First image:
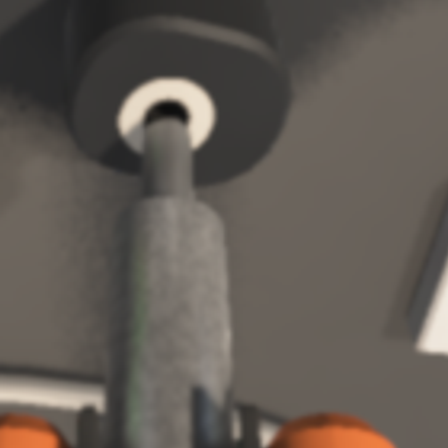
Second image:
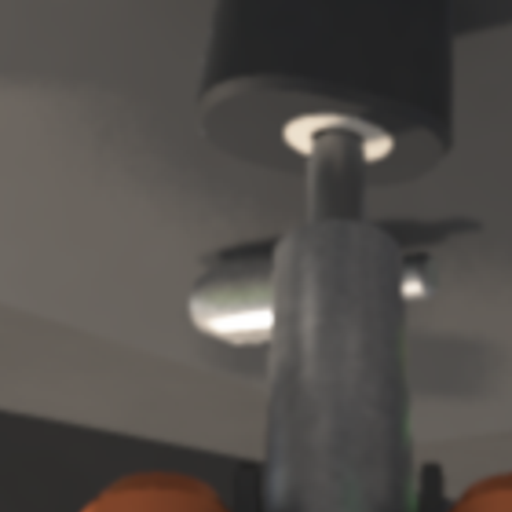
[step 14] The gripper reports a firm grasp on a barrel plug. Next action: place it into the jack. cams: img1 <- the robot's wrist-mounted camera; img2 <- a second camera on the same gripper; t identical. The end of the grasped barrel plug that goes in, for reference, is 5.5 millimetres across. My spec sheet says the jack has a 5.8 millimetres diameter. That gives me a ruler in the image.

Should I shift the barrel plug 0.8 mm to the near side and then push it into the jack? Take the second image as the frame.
No. That move goes the wrong way. Swing the barrel plug's tail end 5° left and 13° to the far side, pivoting on its tip. Shift the barrel plug 0.8 mm to the far side. Then push it straight in.
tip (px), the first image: x=167, y=128
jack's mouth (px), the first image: x=166, y=118
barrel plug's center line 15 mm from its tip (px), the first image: x=167, y=272
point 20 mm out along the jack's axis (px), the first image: x=187, y=285
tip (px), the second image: x=337, y=142
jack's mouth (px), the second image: x=337, y=138
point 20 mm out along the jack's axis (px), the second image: x=317, y=386
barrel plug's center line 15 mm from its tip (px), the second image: x=338, y=306
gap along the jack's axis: 0.6 mm
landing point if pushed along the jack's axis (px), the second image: x=337, y=135
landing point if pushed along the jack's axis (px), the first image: x=166, y=124
